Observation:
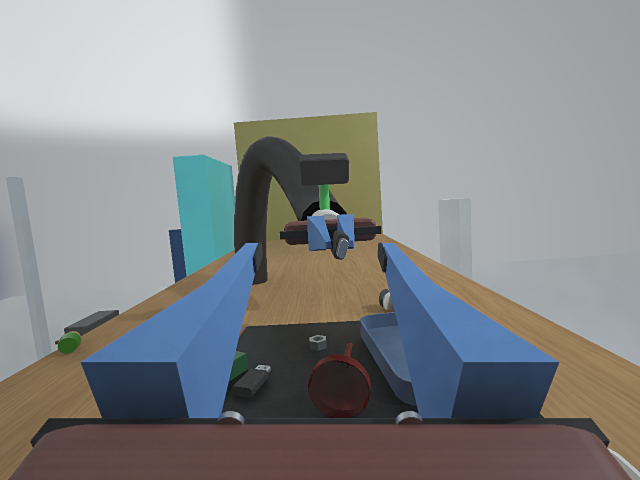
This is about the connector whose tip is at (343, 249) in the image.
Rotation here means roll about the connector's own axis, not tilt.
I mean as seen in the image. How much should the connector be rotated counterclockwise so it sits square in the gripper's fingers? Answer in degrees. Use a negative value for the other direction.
16

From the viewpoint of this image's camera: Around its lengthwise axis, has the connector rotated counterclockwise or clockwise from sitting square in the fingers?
clockwise

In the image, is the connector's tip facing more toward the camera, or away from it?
toward

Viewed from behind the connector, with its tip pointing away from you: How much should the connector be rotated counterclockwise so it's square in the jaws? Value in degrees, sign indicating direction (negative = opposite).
-16

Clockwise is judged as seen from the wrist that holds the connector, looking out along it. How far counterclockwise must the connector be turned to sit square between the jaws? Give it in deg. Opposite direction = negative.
-16
